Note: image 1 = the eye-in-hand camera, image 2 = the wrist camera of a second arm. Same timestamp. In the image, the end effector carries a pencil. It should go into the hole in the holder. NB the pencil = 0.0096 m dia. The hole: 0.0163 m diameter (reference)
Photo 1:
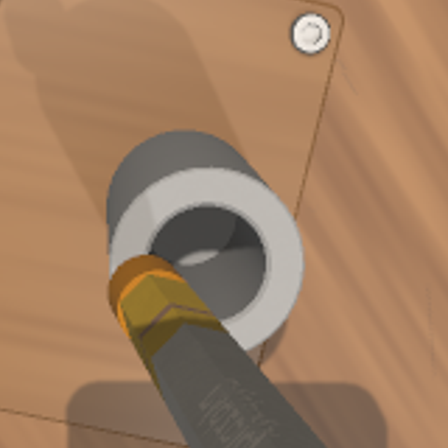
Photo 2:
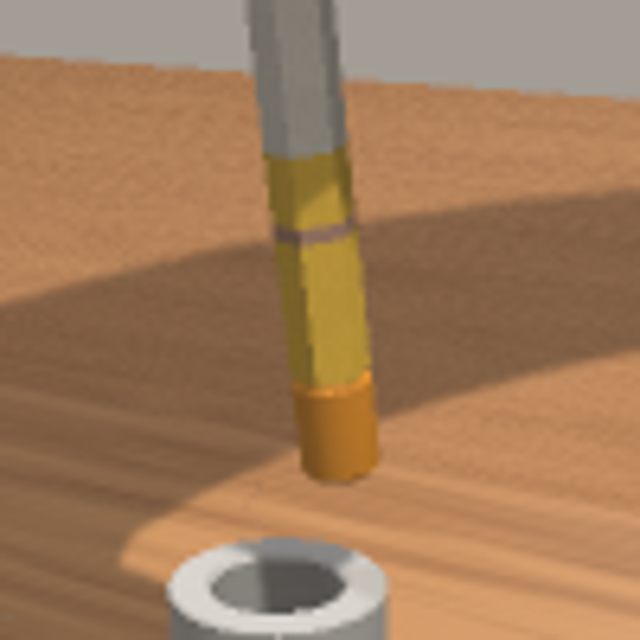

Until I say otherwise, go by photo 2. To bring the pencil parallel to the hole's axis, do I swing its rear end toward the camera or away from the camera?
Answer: Away
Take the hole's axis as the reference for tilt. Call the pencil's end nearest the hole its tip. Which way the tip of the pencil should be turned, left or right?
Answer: It should be turned to the left.
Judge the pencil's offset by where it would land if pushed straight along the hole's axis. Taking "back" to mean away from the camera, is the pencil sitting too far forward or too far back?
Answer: too far back
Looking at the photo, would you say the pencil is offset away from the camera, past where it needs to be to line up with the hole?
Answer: Yes
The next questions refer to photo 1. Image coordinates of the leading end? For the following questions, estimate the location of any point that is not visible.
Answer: (143, 290)
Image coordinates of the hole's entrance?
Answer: (207, 265)
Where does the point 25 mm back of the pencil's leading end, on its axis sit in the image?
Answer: (174, 334)
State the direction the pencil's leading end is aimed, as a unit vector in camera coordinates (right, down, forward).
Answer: [-0.15, -0.22, 0.96]
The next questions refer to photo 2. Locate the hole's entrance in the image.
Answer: (277, 582)
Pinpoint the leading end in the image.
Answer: (341, 470)
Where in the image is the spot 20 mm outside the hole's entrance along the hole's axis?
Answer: (273, 427)
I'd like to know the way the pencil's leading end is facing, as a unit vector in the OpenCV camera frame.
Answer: [0.14, 0.89, 0.44]
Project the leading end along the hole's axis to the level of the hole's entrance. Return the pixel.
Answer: (342, 565)
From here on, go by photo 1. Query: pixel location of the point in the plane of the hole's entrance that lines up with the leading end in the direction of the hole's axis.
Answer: (141, 271)
